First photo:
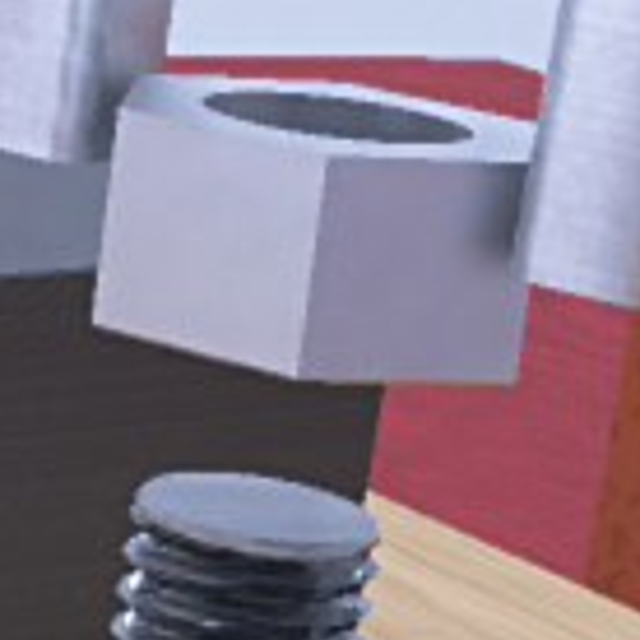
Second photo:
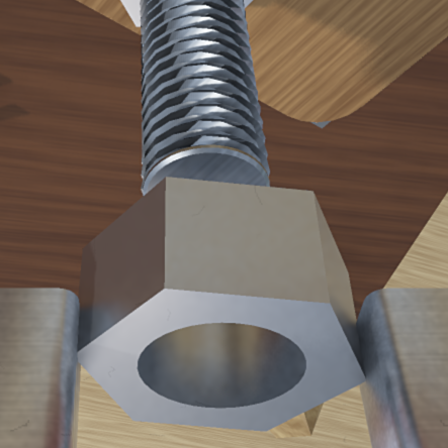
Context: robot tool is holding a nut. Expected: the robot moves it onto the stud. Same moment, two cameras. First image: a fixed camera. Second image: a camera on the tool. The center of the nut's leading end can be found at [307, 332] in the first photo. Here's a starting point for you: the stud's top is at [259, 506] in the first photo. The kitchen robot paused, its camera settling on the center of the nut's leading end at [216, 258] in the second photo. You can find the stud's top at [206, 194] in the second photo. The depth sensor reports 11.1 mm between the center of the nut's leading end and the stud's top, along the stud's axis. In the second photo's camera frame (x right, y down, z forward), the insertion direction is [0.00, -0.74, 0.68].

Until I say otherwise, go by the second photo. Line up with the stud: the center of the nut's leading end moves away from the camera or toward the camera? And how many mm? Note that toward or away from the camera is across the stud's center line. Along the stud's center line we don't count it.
Away, 2 mm
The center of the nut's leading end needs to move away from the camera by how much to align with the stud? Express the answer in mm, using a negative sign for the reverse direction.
2
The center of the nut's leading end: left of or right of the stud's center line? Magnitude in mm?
Right, 1 mm
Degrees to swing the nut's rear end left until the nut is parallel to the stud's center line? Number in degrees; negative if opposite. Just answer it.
-2
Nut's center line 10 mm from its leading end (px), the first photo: [329, 174]
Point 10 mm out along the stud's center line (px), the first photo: [285, 352]
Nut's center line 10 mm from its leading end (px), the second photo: [219, 337]
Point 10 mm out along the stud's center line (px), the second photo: [211, 260]
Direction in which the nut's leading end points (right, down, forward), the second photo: [0.03, -0.73, 0.68]
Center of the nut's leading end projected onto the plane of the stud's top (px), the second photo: [210, 183]
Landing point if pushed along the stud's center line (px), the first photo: [278, 503]
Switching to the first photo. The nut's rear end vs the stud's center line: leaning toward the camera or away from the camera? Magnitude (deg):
Away, 1°
